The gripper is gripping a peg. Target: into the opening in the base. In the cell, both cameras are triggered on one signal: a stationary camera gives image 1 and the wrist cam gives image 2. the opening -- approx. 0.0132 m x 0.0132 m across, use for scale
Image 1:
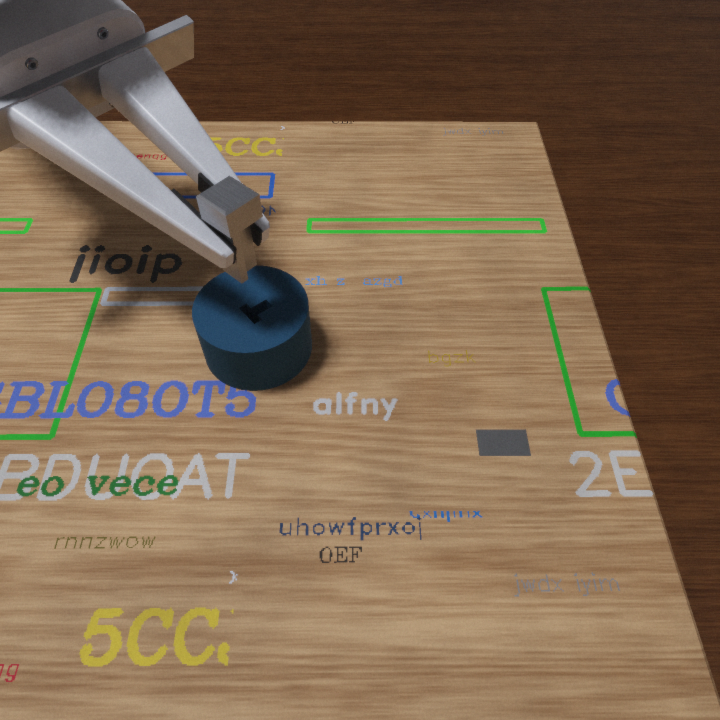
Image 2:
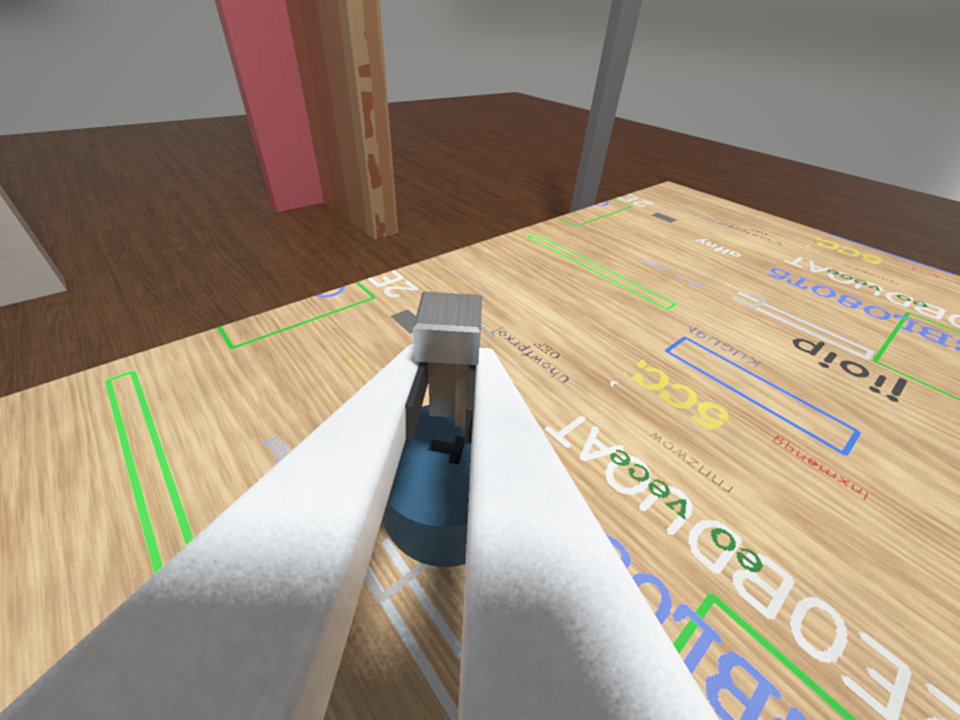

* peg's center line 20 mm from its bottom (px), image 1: x=236, y=235
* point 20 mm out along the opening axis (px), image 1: x=252, y=280
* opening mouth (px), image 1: x=258, y=309
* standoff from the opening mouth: 25 mm

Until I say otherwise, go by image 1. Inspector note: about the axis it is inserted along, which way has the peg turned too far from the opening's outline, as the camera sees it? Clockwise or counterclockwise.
counterclockwise
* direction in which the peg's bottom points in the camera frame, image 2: [-0.05, 0.75, 0.66]
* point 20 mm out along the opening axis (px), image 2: x=446, y=413
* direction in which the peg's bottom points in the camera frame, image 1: [-0.01, 0.59, 0.81]
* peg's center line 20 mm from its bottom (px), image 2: x=449, y=367
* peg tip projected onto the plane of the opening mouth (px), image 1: x=250, y=306

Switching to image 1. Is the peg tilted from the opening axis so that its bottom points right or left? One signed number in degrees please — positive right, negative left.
0
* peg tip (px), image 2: x=448, y=411
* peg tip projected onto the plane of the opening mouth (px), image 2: x=448, y=456

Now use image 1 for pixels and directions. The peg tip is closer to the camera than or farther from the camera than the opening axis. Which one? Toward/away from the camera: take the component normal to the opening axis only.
farther
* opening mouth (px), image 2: x=446, y=447
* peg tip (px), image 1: x=242, y=269
